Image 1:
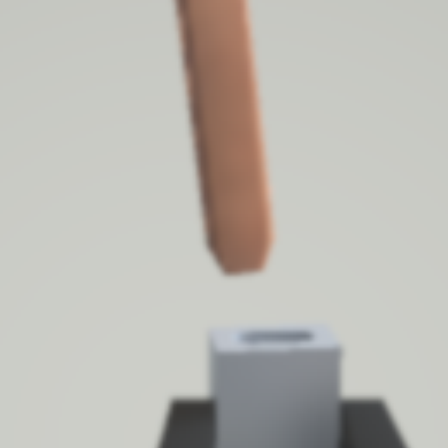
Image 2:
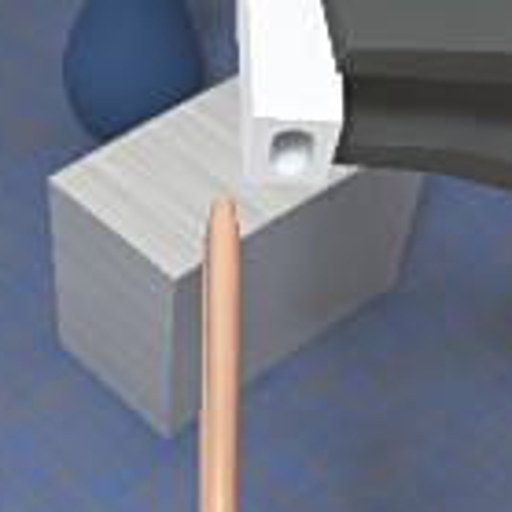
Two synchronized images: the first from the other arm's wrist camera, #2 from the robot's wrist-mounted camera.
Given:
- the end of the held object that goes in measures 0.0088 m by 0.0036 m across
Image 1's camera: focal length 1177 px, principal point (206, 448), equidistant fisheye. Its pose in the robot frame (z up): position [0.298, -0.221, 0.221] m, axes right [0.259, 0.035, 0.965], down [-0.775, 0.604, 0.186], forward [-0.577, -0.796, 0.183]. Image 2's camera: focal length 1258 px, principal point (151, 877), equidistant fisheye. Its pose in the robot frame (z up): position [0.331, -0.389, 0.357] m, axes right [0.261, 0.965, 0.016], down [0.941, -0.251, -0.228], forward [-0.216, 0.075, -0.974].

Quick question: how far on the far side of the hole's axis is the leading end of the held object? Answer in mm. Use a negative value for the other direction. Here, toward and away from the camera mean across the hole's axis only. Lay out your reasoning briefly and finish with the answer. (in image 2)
Image 2: leading end at (221, 204), hole at (291, 152)
Image 1: leading end at (244, 272), hole at (273, 336)
Let g be the gap along the axis, d the offset away from image 2's camera, and s the offset to the right in image 2
s ≈ -8.2 mm
In image 2 it looks 6.0 mm out along the axis: 0.85 g + 0.53 d + 0.02 s = 6.0
In image 1 it looks -3.8 mm across the axis (right is positive): -0.96 d + 0.26 s = -3.8
Solving: g = 6.2 mm, d = 1.7 mm
Answer: 1.7
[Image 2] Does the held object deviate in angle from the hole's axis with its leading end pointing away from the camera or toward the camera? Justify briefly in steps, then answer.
Leading end at (221, 204)
30 mm back along its center line: (219, 447)
If it were straight, that would be at (226, 439)
The difference has a component of 9.0 px away from the camera
At about 2.81 px/mm, that's 9.0 / 2.81 = 3.2 mm
Its back end leans asin(3.2 / 30) = 6° that way, so its leading end points toward the camera
Answer: toward
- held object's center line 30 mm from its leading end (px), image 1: (215, 37)
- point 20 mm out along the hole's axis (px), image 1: (274, 175)
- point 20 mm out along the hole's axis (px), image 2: (297, 300)
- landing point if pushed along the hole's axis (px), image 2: (220, 160)
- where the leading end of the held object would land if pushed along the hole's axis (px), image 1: (244, 319)
